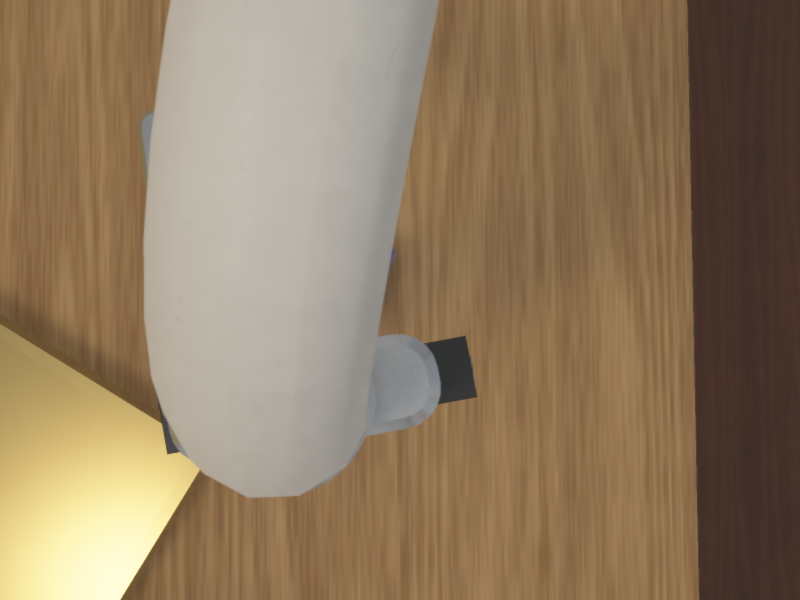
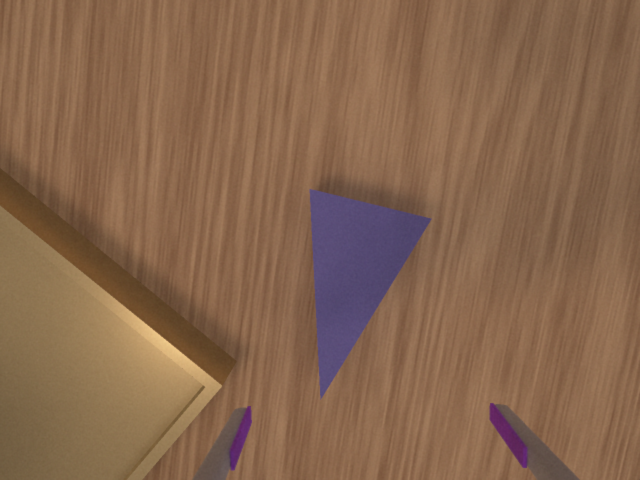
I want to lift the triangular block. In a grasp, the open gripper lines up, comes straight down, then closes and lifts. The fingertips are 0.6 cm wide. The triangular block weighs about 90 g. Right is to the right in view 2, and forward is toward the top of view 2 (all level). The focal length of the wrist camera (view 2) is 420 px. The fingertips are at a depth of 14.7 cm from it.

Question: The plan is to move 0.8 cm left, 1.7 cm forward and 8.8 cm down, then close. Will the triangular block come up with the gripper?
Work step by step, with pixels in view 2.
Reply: Open fingertips: [268, 304] and [418, 301]
Their height above the table: 1.3 cm
Way in: clear.
The fingers overlap it by 1.8 cm from their tips.
Width at the pads: 3.1 cm
Once gripped, the pads press on it about 15° from head-on.
Weight: about 90 g
Center of mass: [352, 266], 2.1 cm horizontally from the middle of where it's gripped
The pads can hold that.
Answer: Yes
